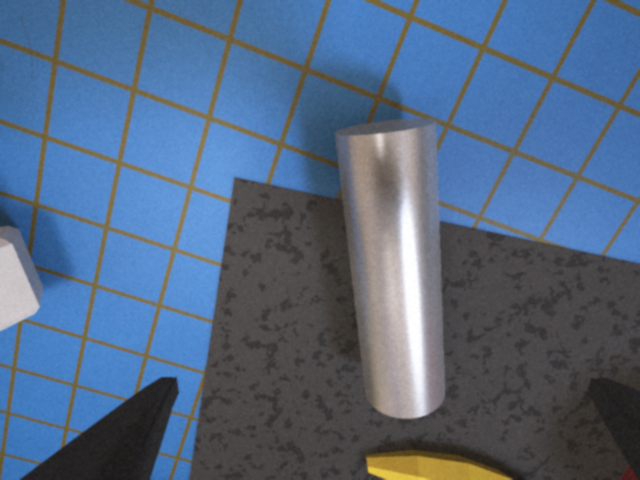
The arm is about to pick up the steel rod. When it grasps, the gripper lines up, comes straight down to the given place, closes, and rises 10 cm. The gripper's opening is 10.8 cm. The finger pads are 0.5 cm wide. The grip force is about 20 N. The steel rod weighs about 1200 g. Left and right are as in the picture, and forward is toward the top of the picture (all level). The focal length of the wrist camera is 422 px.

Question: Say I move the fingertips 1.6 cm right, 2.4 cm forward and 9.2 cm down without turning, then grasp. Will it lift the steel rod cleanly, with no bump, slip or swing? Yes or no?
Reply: No

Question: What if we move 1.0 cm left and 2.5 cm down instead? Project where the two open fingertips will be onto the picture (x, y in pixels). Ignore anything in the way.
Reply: (170, 332) and (511, 333)

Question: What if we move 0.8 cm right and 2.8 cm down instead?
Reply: (231, 326) and (562, 327)

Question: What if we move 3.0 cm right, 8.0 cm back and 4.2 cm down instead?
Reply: (303, 471) and (558, 472)

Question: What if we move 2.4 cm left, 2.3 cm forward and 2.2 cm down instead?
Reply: (109, 271) and (478, 272)

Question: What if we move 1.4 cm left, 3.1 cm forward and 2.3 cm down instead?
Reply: (141, 244) and (515, 245)

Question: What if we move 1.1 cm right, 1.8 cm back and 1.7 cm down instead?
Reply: (237, 393) and (579, 394)
